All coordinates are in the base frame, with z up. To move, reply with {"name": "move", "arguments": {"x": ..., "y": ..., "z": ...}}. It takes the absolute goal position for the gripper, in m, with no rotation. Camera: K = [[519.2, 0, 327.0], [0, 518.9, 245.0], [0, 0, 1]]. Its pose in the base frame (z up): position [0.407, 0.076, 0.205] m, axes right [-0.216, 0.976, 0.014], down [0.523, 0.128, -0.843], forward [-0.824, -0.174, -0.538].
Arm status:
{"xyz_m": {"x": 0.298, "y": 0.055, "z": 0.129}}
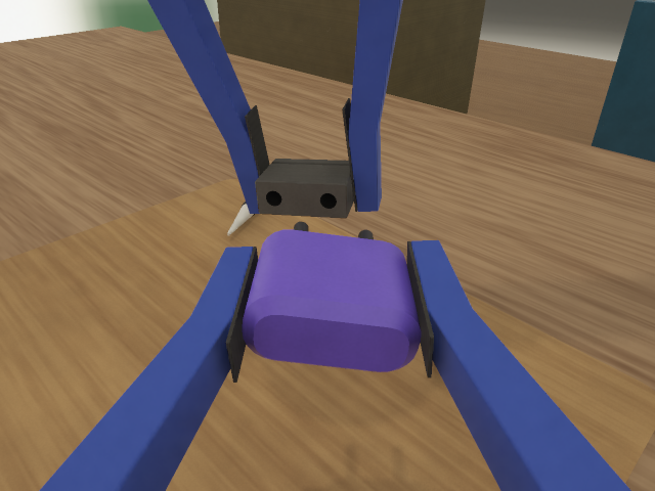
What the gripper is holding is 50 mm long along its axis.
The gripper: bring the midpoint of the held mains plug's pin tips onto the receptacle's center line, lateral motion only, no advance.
{"name": "move", "arguments": {"x": 0.298, "y": 0.039, "z": 0.127}}
